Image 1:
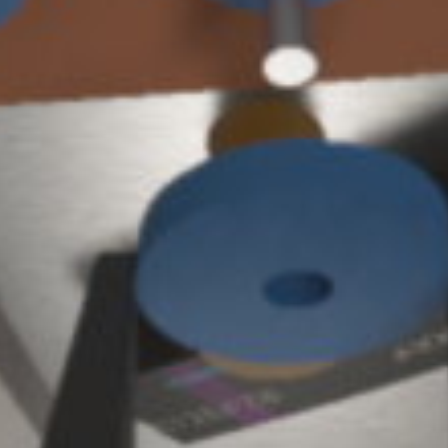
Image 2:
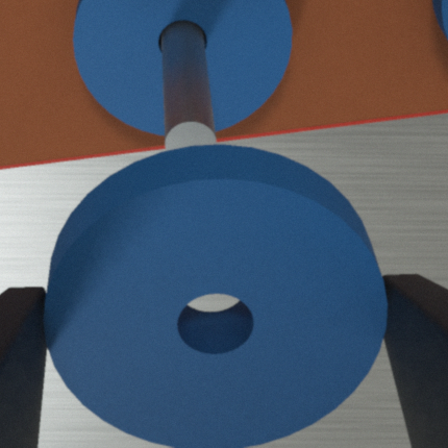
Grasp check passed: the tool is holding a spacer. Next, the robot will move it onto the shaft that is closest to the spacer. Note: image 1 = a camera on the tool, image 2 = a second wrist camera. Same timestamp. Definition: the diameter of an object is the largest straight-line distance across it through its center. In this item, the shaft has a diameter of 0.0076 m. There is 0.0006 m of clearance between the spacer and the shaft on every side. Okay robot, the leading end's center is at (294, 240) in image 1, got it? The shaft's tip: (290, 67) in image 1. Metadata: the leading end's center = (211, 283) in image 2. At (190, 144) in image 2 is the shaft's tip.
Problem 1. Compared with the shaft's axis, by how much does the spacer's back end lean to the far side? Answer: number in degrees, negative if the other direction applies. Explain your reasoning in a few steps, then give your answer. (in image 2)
If it were straight, the spacer would be seen about 38° from end-on
It's seen about 38° from end-on
Its back end leans 38 - 38 = 0°
Final answer: 0
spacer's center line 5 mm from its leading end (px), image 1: (296, 273)
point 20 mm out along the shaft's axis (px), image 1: (298, 170)
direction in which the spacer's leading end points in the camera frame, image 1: [0.00, -0.66, 0.75]
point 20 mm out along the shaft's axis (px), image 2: (196, 223)
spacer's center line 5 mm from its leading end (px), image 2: (214, 310)
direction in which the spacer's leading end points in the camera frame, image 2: [-0.01, -0.43, 0.90]
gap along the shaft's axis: 31.8 mm
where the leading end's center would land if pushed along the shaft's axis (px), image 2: (199, 146)
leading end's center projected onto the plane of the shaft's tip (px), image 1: (282, 65)
